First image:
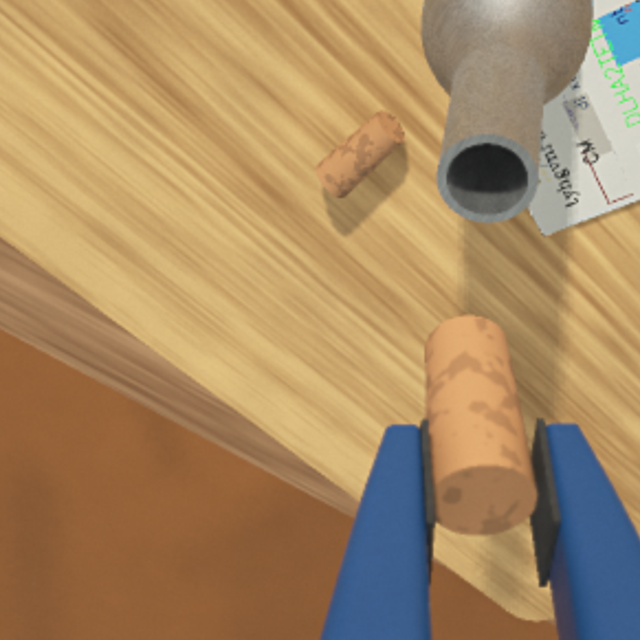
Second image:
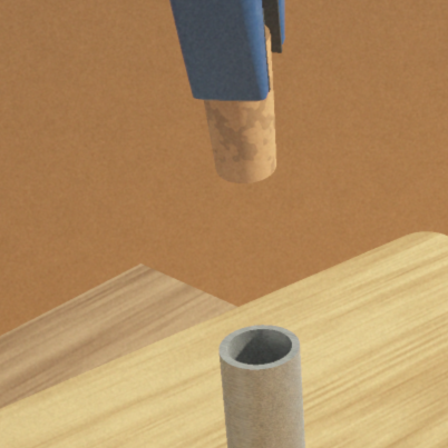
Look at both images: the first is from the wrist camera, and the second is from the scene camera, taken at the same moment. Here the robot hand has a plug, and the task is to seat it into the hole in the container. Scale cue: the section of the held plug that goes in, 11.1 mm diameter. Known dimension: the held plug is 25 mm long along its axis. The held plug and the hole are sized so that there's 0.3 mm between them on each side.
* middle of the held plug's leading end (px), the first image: (465, 347)
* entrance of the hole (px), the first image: (487, 180)
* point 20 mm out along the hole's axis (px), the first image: (476, 265)
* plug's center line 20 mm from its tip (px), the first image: (479, 469)
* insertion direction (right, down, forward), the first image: [0.13, -0.75, 0.65]
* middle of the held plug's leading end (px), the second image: (246, 166)
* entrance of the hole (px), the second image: (259, 346)
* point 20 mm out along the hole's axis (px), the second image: (252, 250)
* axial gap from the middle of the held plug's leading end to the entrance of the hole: 36.0 mm
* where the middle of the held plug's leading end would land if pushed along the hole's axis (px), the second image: (258, 346)
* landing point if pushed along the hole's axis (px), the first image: (486, 180)

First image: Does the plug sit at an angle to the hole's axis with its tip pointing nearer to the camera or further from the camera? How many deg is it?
0°
